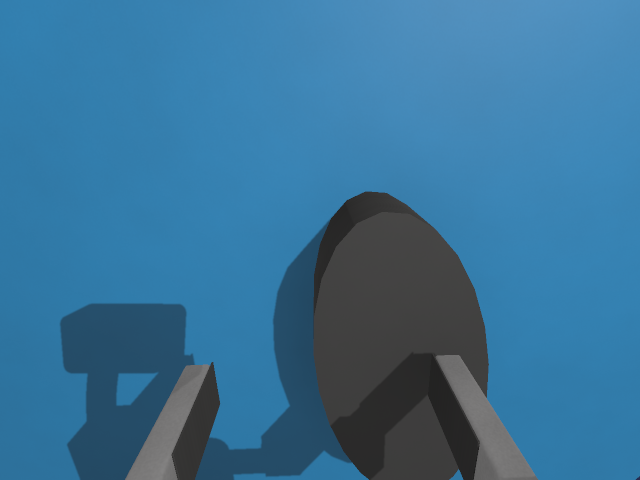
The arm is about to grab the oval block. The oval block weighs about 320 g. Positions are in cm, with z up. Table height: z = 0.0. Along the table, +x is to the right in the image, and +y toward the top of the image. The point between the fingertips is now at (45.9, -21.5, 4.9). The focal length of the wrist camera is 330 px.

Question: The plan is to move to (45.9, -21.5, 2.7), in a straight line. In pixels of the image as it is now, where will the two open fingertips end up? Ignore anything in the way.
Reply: (229, 348) and (414, 341)

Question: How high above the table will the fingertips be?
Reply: 2.7 cm

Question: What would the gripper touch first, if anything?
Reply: The oval block
